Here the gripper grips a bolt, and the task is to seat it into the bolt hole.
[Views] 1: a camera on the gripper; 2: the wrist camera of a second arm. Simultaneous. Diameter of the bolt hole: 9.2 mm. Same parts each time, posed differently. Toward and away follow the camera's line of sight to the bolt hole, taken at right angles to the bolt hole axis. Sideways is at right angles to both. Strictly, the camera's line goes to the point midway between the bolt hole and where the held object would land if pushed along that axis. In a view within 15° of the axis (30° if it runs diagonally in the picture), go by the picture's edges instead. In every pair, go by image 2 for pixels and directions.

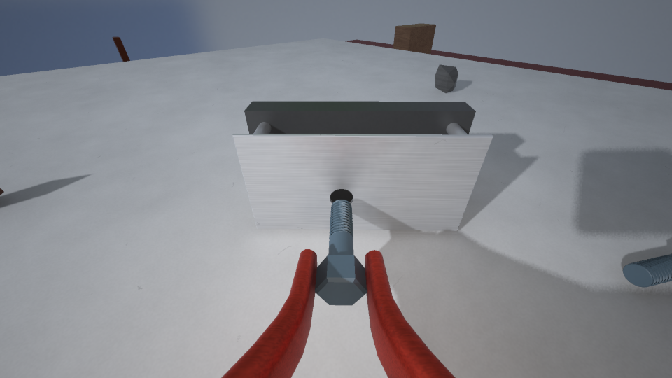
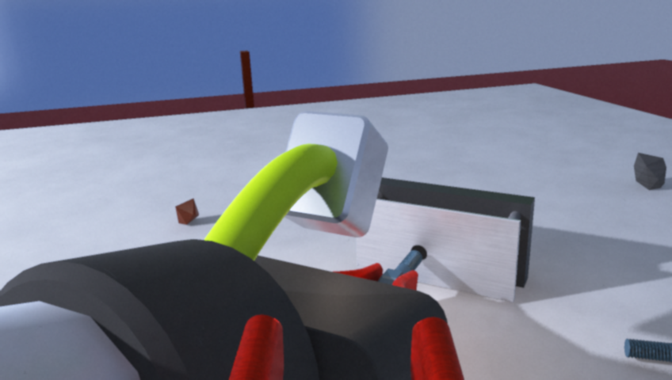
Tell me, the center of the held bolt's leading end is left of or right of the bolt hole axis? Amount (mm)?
0.0 mm

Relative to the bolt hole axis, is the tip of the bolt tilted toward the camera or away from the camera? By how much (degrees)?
0.0°

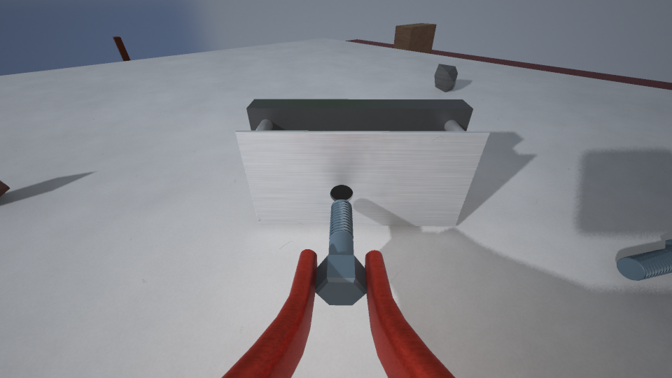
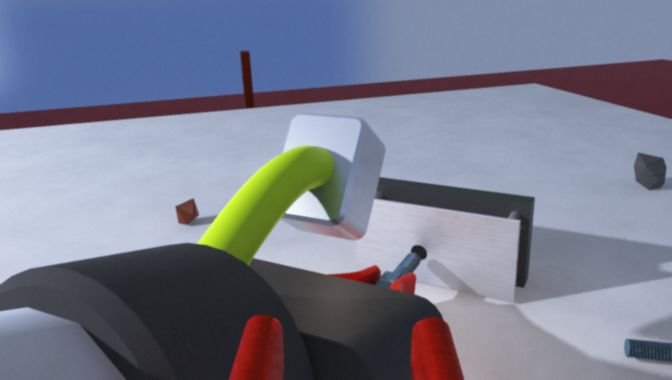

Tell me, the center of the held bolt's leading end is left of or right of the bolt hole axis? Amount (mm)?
0.0 mm

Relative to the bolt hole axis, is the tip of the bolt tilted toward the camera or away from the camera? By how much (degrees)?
Away, 0.1°

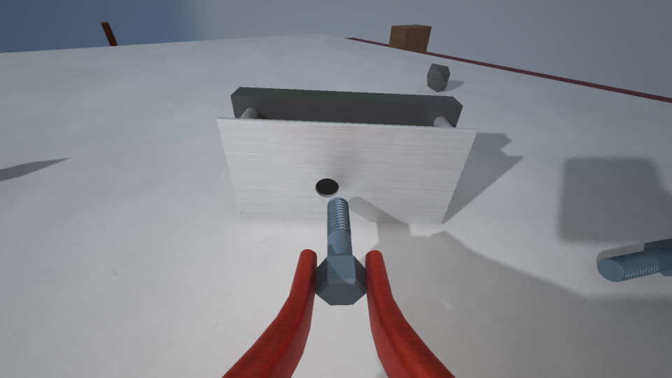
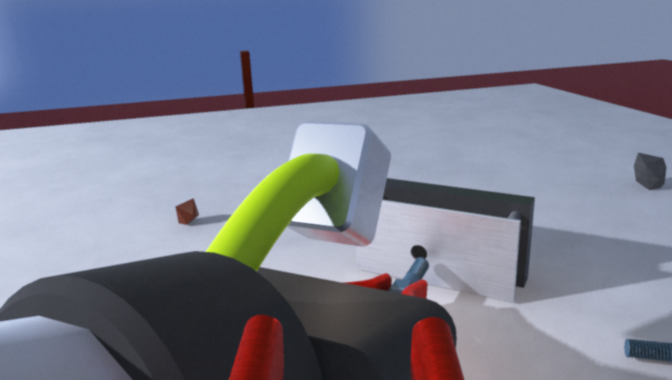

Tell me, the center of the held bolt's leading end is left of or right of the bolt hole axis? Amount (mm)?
Right, 4.8 mm

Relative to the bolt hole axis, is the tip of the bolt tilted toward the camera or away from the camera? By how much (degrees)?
Toward, 0.3°

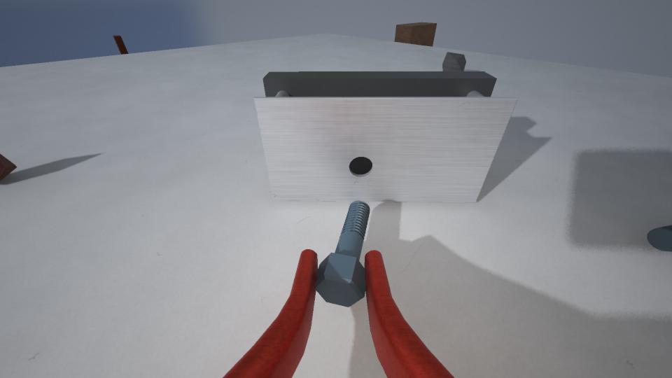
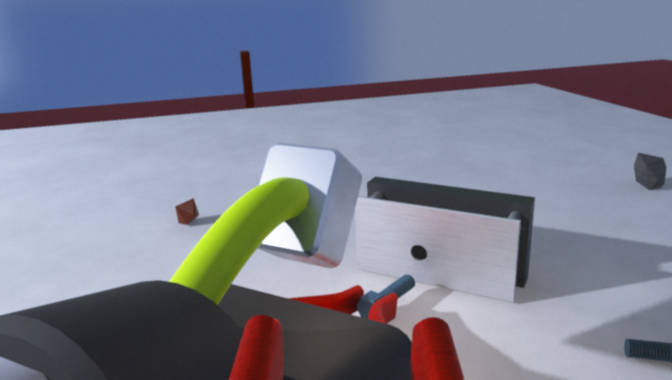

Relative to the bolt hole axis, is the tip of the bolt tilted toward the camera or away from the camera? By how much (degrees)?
Toward, 6.9°

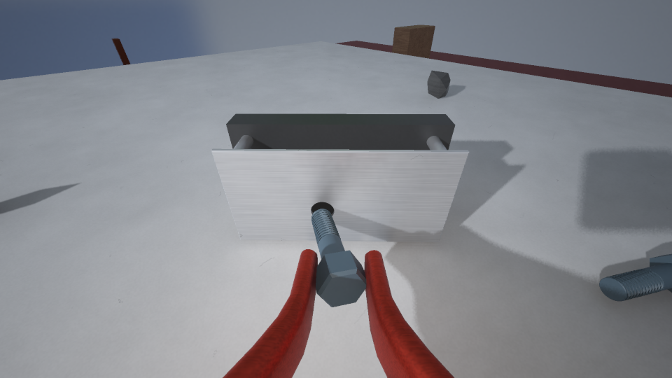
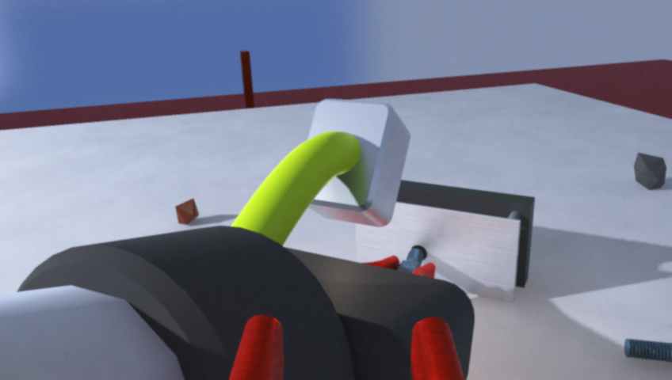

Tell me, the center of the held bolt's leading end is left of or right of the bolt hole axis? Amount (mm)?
Left, 0.4 mm

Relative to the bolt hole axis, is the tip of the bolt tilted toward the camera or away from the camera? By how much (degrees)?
Away, 15.3°
